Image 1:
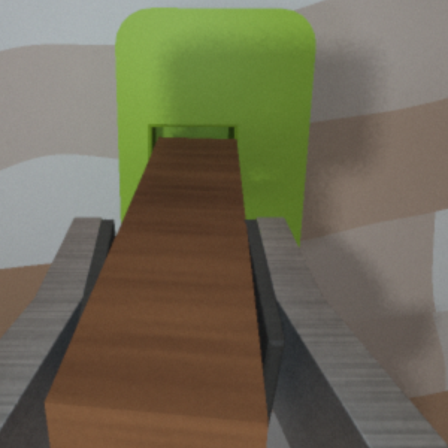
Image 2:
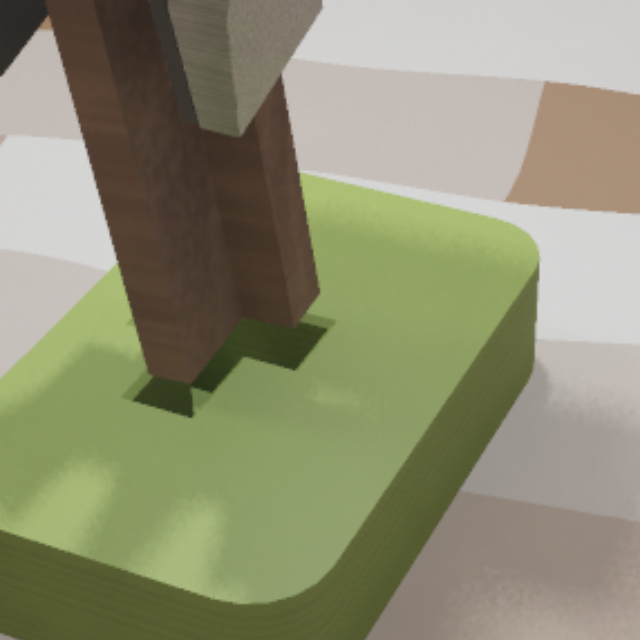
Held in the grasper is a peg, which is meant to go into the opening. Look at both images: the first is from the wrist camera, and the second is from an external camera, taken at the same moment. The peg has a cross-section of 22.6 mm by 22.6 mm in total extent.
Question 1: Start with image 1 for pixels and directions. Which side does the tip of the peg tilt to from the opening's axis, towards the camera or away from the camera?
Towards
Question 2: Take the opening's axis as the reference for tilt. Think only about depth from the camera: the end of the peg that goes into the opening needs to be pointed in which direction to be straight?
Away from the camera
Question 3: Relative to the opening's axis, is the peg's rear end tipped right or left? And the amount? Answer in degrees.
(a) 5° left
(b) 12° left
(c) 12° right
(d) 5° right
a
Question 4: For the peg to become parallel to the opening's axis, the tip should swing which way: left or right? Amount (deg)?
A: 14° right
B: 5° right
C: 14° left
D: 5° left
D
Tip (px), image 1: [197, 173]
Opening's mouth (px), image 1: [192, 167]
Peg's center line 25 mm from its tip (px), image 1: [191, 218]
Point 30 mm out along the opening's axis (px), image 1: [194, 211]
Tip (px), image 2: [210, 328]
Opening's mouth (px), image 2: [206, 351]
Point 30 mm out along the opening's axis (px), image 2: [184, 159]
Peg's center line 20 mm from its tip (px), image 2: [180, 203]
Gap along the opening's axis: 4.5 mm
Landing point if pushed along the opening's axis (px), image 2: [213, 354]
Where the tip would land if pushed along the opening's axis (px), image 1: [196, 168]
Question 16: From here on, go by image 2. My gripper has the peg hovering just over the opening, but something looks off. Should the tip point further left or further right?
Further left.
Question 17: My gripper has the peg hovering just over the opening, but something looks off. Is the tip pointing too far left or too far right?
Too far right.
